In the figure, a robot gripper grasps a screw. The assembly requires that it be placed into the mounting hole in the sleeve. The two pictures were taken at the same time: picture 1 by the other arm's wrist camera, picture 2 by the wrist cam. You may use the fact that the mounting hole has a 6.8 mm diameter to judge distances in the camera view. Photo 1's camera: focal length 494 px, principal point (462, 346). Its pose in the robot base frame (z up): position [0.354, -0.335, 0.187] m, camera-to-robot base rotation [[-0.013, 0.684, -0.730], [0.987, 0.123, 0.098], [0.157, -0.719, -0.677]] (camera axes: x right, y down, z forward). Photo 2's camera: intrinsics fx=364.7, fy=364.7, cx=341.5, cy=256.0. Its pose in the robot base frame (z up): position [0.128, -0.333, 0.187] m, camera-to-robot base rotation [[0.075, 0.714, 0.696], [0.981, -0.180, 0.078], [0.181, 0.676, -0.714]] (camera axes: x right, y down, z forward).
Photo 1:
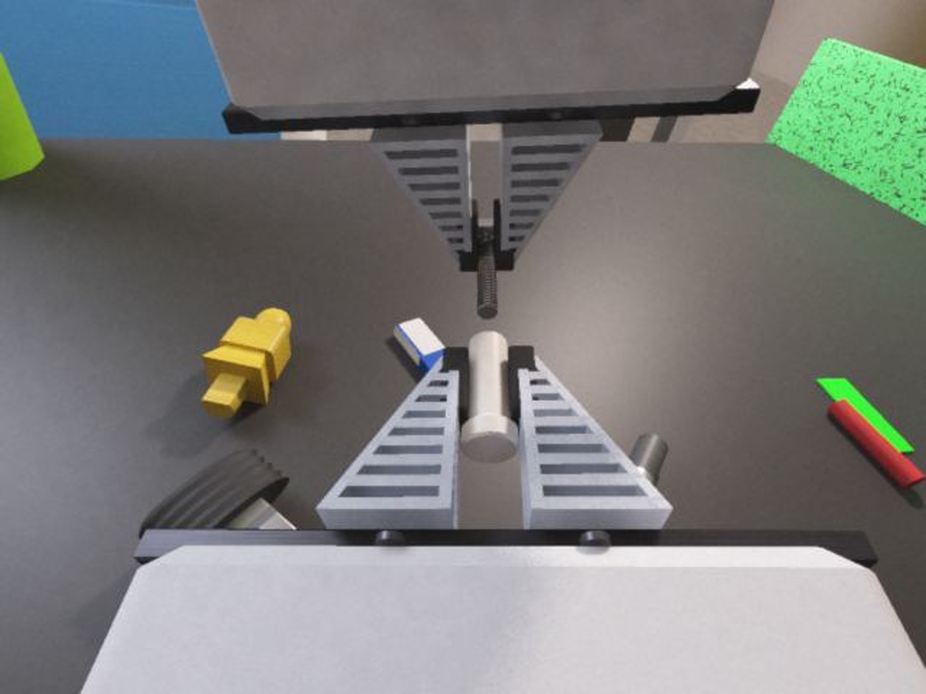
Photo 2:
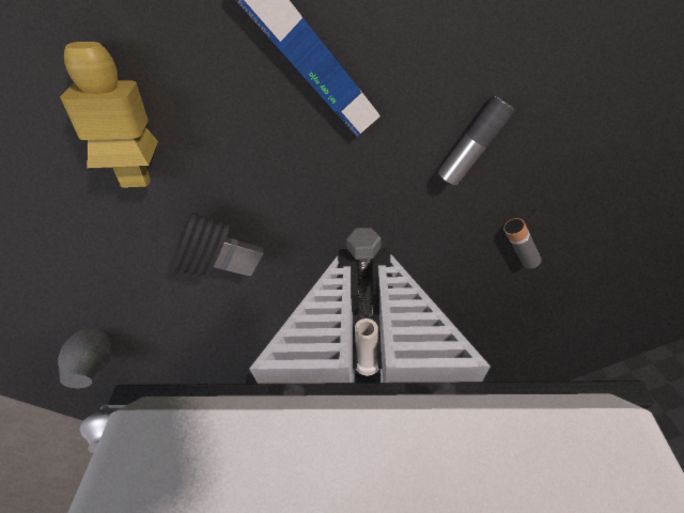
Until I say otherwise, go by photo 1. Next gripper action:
It's lined up and straight, so guide it straight in.
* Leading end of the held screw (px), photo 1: (487, 312)
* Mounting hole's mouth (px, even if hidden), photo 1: (488, 344)
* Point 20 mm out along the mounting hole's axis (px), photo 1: (487, 295)
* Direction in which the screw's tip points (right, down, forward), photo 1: [-0.02, 0.73, -0.69]
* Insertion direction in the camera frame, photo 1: [-0.02, 0.73, -0.69]
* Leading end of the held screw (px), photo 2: (365, 311)
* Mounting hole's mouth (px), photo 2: (366, 328)
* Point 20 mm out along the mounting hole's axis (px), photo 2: (365, 300)
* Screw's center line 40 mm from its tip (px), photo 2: (363, 240)
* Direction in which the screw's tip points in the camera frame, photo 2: [0.06, 0.67, 0.74]
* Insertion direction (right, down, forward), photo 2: [0.06, 0.67, 0.74]
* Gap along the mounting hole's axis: 13 mm
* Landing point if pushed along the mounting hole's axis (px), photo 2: (366, 328)
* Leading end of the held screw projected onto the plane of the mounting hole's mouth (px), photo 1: (488, 344)
